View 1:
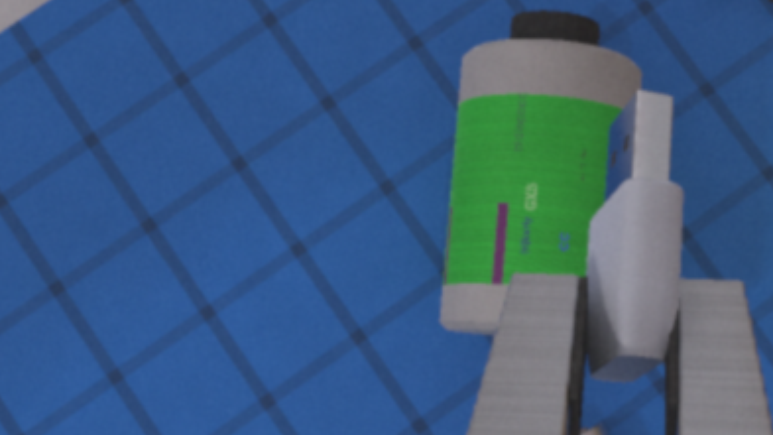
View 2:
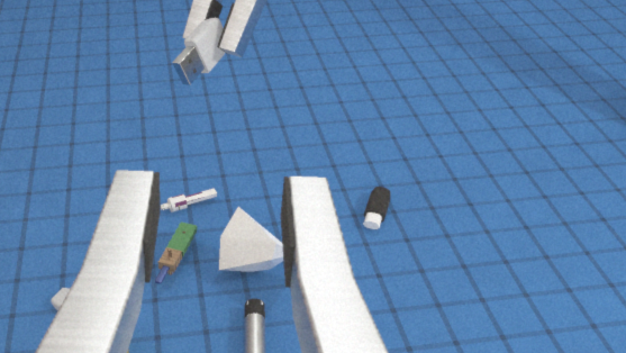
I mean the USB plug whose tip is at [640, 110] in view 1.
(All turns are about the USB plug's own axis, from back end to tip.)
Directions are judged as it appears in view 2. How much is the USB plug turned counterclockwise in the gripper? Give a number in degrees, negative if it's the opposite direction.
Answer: +16
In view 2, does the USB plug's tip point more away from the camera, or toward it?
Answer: Toward
